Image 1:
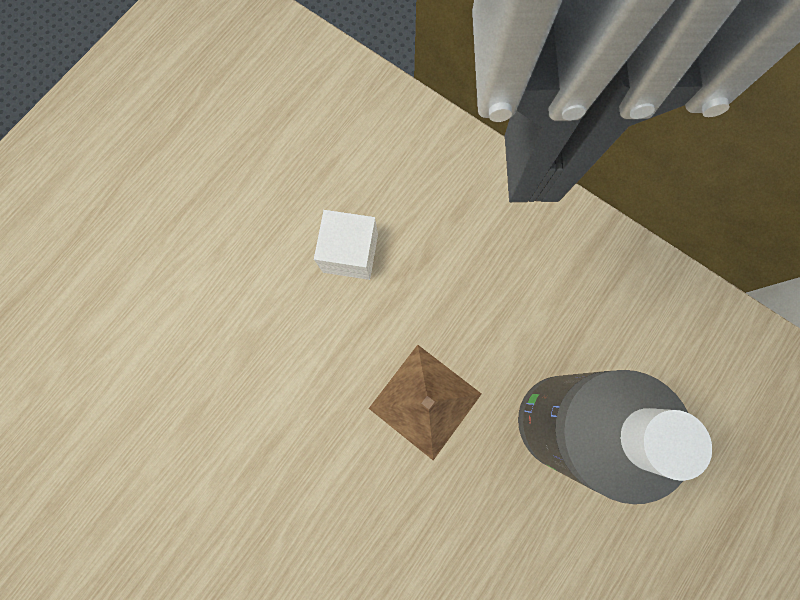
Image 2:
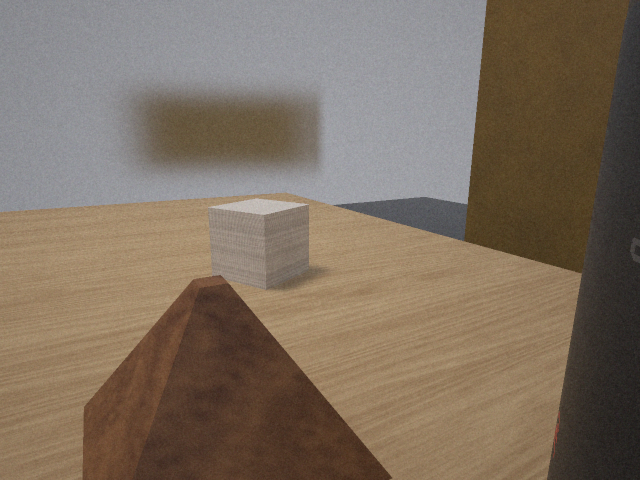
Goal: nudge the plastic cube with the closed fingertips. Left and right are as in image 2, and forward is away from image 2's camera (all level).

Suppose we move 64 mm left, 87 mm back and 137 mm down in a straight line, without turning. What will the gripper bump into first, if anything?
Nothing
